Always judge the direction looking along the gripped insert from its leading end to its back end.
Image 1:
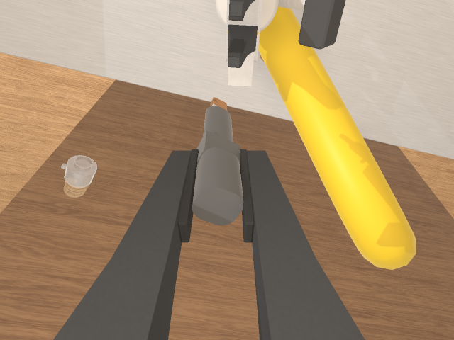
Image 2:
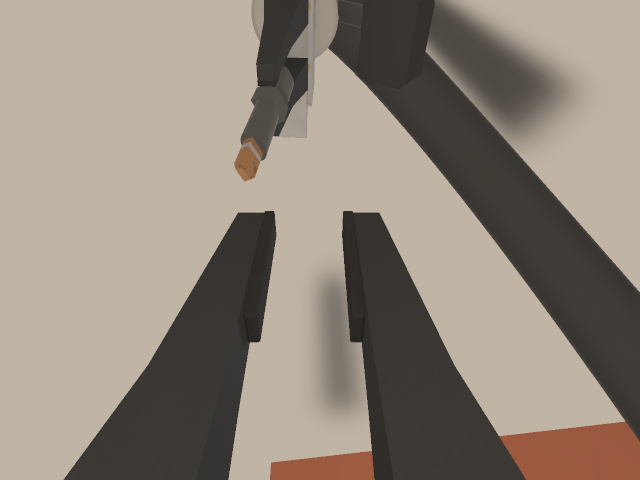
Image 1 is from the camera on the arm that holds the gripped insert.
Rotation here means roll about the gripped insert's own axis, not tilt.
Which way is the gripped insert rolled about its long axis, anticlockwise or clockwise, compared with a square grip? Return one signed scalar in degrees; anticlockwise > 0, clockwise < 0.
27

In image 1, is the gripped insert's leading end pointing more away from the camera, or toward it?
Away

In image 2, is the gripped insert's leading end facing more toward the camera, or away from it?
Toward

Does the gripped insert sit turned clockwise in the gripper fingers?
No
